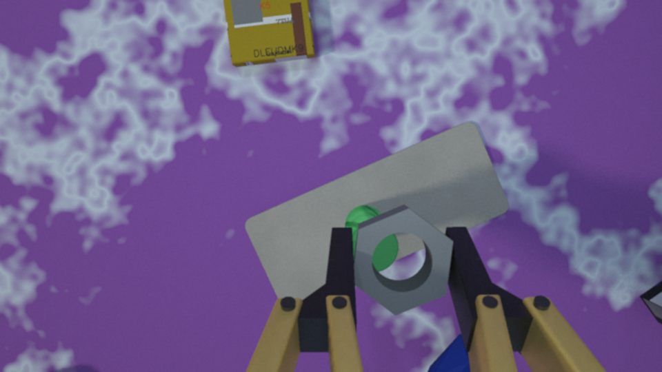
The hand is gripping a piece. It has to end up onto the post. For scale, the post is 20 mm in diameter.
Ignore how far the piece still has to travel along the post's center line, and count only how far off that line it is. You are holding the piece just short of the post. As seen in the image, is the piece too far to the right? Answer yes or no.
Yes

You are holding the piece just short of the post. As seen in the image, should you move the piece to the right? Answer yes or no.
No

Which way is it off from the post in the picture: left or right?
Right

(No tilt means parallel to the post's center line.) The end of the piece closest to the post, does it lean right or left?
It leans right.

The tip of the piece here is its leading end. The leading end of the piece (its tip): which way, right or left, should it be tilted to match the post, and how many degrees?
Left, 3°

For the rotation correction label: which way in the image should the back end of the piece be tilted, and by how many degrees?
Right, 3°

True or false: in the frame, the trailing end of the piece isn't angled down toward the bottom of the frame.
True

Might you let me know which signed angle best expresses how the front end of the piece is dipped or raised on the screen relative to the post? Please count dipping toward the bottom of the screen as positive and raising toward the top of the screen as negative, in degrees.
+2°

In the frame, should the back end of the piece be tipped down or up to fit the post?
down

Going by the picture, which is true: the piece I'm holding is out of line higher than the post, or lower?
lower

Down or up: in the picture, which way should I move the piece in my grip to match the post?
up
